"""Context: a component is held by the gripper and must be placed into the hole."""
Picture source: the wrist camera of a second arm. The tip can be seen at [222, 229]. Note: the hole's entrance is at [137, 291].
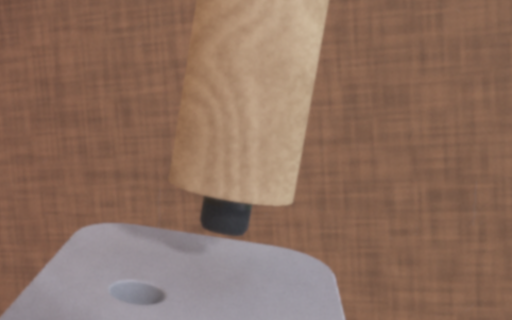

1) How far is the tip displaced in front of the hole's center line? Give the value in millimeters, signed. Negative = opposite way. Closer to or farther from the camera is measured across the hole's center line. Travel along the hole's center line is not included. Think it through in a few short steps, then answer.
Tip at [222, 229], hole at [137, 291]
Gap along the axis ≈ 5.3 mm
Pushed straight in, it lands at [217, 272]
Its miss has a component of 30.2 px away from the viewer
Scale that way ≈ 3.5 px/mm
Offset = 30.2 / 3.5 = 8.6 mm
=> -8.6
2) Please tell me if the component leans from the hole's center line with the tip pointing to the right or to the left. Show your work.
Tip at [222, 229]
20 mm back along its center line: [251, 57]
If it were straight, that would be at [242, 57]
The difference has a component of 10.0 px to the right
At about 9.29 px/mm, that's 10.0 / 9.29 = 1.1 mm
Its rear end leans asin(1.1 / 20) = 3° that way, so its tip points to the left
=> Left
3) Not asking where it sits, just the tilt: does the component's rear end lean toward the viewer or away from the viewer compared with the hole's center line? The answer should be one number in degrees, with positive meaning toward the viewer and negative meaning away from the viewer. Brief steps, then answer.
If it were straight, the component would be seen about 72° from end-on
It's seen about 78° from end-on
Its rear end leans 78 - 72 = 6° away from the viewer, so its tip points toward the viewer
=> -6
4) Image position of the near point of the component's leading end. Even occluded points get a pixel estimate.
[223, 234]
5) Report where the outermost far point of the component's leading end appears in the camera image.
[222, 225]
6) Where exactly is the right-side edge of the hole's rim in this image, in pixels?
[165, 295]
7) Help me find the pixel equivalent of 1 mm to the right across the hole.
9.3
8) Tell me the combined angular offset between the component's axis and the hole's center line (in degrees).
7 degrees
